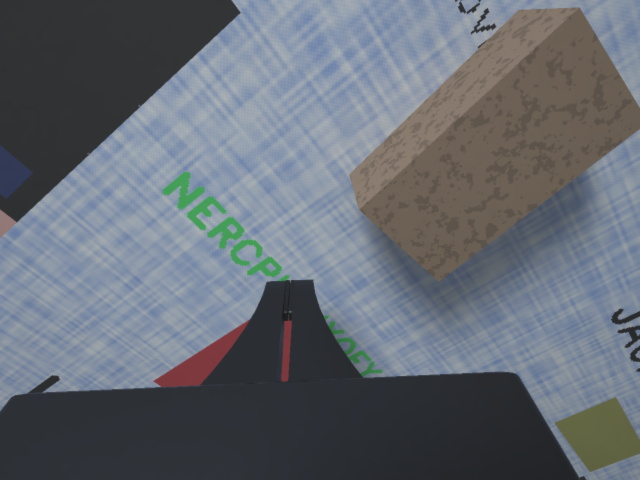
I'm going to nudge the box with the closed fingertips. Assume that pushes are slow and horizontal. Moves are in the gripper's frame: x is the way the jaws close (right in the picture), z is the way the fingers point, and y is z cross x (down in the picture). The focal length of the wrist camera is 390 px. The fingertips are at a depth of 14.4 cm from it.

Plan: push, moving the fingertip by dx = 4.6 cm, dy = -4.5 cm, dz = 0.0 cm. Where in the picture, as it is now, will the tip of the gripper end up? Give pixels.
(428, 160)

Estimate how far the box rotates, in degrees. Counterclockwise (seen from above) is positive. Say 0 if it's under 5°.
-11

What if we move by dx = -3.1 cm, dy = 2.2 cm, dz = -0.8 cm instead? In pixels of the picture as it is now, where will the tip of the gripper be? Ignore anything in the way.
(212, 347)

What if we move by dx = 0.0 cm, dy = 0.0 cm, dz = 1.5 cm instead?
(291, 261)
